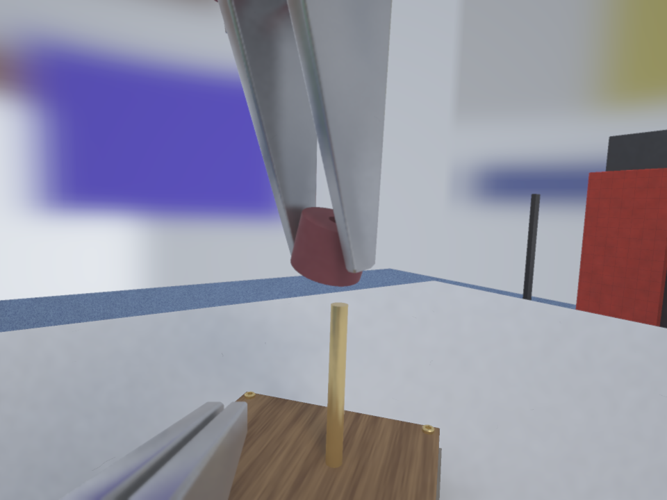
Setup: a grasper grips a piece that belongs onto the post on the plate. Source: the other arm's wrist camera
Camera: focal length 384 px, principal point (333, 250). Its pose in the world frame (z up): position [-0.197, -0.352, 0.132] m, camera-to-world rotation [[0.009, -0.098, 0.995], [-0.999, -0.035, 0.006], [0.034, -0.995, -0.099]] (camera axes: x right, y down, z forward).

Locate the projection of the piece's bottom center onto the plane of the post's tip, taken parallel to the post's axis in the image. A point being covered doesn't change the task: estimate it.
(324, 303)
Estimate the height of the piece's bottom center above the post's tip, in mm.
14.4
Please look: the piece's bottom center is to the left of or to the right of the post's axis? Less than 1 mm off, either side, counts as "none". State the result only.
Left
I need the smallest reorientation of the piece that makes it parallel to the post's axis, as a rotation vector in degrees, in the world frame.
[-13, 15, 0]
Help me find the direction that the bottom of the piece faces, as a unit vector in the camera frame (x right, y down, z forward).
[-0.26, 0.90, 0.36]
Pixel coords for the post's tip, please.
(339, 304)
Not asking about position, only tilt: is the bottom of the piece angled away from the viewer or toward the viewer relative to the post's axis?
Away
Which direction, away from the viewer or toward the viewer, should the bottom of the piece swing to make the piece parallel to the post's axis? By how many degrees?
16° toward
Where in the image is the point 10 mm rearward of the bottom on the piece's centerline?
(331, 246)
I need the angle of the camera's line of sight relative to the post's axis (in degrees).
76
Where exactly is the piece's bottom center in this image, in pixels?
(325, 268)
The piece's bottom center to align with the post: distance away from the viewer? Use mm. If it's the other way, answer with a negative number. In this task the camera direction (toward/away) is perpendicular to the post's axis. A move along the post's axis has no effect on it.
-0.2
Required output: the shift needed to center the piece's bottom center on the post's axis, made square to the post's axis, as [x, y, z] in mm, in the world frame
[-0.2, -6.1, 0.0]
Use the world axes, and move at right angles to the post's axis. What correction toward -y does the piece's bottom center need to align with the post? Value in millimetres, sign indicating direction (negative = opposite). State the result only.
6.1
